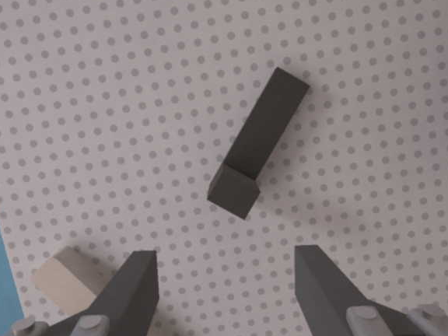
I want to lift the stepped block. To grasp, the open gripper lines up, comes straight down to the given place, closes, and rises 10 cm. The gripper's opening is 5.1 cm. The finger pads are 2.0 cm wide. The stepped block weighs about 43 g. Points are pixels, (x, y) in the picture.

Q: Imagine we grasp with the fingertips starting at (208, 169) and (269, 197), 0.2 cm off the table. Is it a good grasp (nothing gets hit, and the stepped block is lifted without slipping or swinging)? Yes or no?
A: Yes
